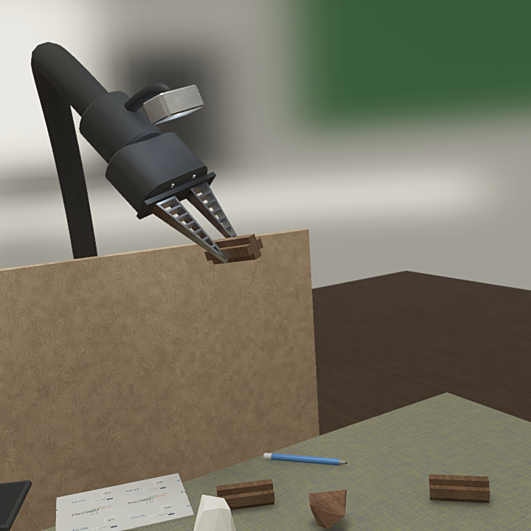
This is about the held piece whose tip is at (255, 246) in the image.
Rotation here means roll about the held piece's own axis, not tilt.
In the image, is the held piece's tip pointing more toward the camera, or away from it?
toward
